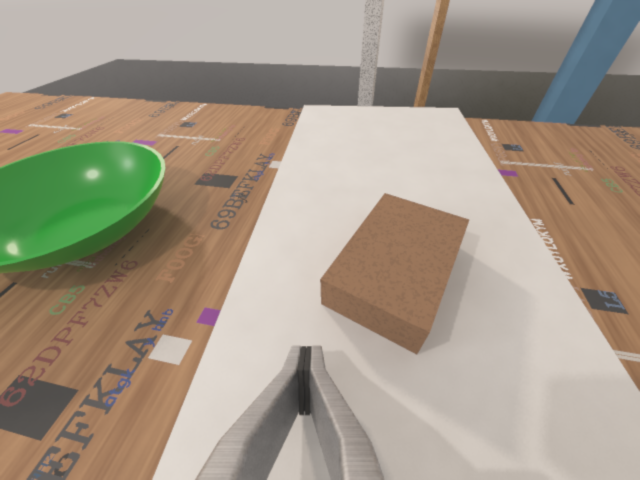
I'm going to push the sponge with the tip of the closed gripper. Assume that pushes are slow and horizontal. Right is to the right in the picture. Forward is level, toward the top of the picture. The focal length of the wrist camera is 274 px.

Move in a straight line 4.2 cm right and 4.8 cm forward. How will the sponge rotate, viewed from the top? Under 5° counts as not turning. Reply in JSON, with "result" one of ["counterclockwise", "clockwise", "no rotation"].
{"result": "no rotation"}

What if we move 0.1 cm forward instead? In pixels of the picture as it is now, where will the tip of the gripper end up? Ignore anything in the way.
(306, 364)

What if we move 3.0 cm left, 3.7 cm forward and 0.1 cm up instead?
(259, 302)

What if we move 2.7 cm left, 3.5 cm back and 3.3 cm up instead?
(219, 435)
